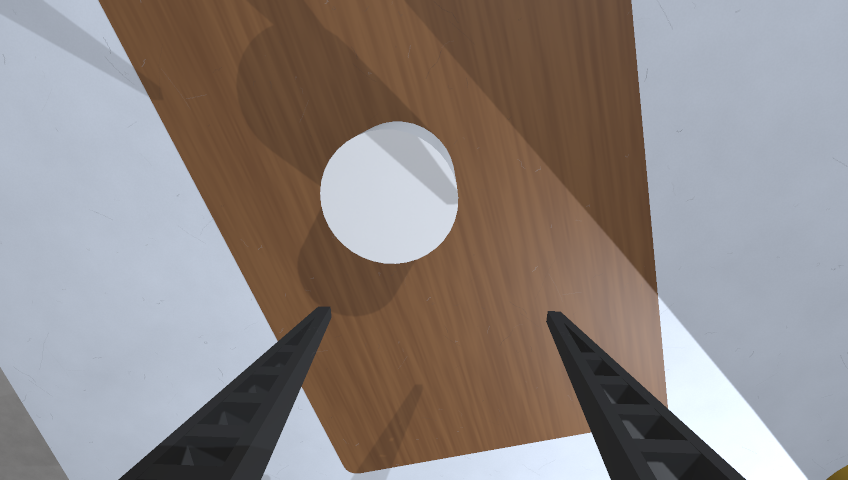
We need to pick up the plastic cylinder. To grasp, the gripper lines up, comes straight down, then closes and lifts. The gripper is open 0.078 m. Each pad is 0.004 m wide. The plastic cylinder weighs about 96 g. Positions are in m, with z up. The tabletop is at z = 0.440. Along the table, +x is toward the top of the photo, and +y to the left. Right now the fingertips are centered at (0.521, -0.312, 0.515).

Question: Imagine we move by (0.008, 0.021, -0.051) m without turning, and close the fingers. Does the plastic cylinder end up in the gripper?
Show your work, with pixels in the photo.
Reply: Open fingertips: (315, 238) and (477, 241)
Their height above the table: 0.024 m
Way in: clear.
The fingers overlap it by 0.017 m from their tips.
They meet a corner or a slope.
That's too steep for friction to hold.
Answer: No
